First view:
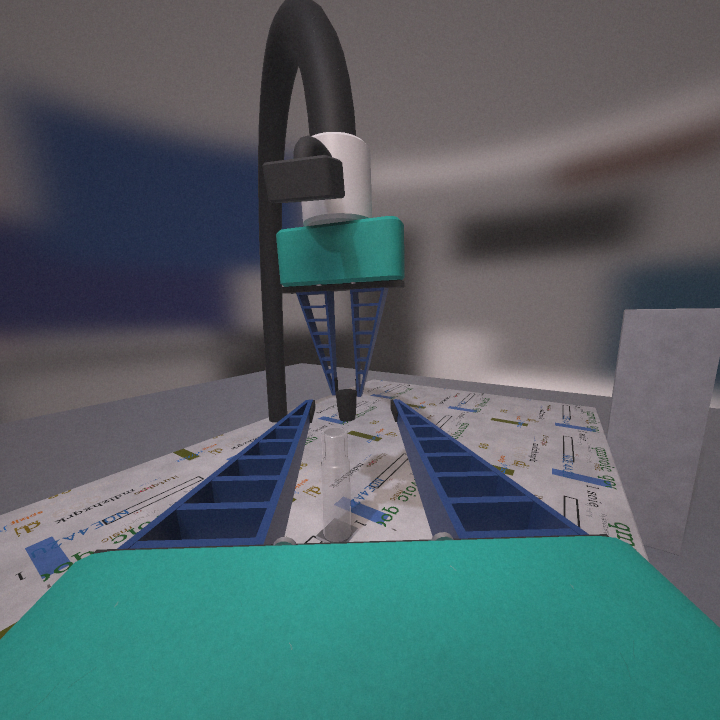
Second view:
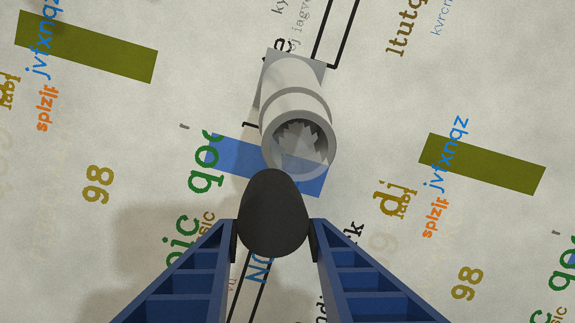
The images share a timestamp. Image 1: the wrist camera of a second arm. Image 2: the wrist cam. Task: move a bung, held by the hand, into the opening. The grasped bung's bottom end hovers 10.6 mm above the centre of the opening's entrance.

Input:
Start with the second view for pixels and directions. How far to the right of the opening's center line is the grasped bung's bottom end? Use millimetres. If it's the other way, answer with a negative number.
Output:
-10.7

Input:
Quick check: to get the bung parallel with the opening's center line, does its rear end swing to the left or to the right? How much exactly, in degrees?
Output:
Left, 1 degree

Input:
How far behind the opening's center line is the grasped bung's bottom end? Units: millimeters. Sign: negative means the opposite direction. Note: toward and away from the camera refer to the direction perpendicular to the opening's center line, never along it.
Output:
12.2

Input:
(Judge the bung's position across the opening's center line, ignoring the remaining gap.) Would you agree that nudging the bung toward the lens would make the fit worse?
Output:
No

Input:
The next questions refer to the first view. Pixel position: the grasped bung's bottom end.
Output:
(347, 418)

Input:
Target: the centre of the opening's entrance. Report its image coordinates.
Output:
(334, 431)

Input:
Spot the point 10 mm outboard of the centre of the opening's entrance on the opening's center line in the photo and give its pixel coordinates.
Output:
(334, 422)

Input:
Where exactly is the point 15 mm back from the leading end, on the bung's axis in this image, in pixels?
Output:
(346, 404)

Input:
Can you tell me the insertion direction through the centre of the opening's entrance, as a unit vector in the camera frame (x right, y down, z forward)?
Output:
[0.01, 0.98, 0.18]

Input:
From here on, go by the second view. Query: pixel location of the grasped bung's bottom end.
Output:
(271, 191)

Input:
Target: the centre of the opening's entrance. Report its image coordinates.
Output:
(299, 146)

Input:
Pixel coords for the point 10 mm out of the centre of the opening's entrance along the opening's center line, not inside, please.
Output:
(300, 155)

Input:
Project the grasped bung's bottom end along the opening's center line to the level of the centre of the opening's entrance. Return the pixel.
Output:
(271, 181)

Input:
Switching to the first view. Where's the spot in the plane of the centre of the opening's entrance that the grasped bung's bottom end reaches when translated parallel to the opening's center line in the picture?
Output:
(347, 428)
